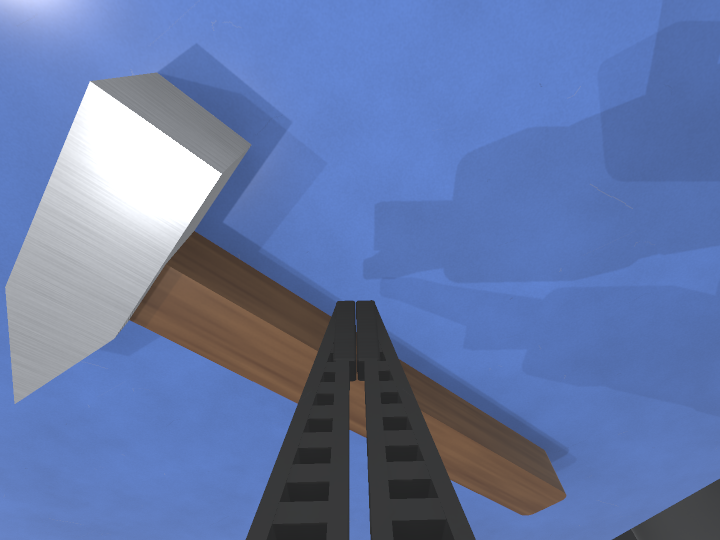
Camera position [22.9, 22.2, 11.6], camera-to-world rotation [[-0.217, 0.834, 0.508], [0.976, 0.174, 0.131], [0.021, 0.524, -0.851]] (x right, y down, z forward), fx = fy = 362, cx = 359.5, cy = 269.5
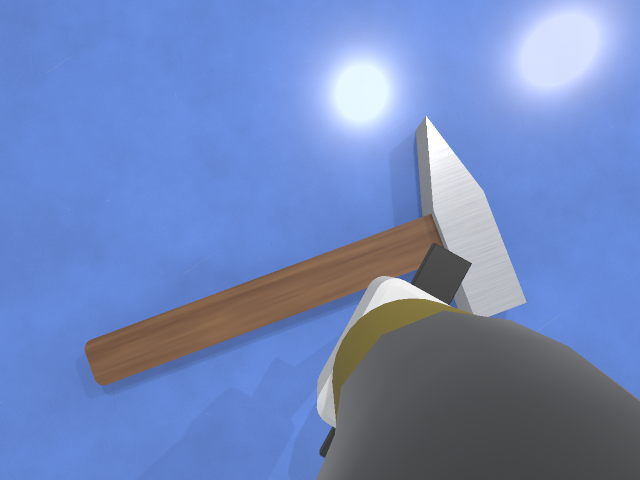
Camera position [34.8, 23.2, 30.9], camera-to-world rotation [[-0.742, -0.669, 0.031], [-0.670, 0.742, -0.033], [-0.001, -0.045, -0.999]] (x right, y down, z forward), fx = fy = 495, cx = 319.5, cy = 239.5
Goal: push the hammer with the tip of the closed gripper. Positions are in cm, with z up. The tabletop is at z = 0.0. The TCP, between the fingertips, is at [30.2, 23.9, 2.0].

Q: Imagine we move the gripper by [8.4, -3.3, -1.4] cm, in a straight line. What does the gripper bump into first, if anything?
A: The hammer

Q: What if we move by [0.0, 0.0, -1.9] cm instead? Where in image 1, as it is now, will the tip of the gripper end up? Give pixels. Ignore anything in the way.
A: [355, 279]

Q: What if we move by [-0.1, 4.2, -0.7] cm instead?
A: [467, 314]
